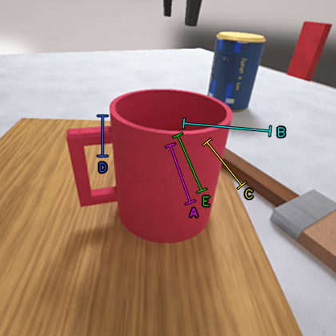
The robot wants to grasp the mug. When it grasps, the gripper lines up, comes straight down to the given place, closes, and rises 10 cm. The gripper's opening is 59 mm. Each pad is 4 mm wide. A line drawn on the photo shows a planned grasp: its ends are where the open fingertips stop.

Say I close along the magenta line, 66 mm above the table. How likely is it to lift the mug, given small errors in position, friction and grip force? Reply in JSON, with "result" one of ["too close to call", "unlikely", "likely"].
{"result": "likely"}
